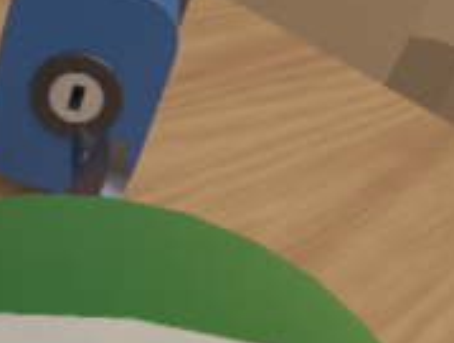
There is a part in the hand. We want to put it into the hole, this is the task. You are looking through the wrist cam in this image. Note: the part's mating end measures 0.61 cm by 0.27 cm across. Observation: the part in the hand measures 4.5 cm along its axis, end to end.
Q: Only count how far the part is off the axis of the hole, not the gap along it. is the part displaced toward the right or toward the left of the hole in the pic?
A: toward the right

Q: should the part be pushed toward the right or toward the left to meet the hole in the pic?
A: toward the left

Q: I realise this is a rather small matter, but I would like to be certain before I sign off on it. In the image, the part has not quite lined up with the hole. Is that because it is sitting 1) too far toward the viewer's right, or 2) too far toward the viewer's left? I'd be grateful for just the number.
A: 1

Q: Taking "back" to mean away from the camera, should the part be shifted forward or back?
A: back

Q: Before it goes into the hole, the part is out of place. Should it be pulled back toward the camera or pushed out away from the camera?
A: Pushed out

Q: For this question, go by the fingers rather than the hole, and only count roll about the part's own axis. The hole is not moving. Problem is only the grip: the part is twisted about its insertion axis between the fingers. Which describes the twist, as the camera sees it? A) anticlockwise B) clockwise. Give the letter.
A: B

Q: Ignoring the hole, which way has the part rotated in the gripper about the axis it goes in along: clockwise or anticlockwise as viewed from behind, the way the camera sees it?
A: clockwise

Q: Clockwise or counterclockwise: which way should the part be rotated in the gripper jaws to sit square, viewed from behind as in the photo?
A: Counterclockwise

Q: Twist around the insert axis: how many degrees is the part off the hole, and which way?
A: 12°, clockwise

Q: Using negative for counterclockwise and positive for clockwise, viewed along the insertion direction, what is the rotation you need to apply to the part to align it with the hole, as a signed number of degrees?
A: -12°

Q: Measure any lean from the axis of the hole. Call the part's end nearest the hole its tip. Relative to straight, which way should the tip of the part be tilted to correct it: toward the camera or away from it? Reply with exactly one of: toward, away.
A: toward

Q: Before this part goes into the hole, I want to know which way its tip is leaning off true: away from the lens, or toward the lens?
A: Away from the lens

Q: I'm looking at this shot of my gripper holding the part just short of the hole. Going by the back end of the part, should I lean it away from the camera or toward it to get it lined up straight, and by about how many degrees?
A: Away from the camera, 5°

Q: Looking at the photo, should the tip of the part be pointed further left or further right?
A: It should be pointed further right.

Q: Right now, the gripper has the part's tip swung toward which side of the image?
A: Left

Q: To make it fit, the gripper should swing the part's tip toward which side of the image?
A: Right
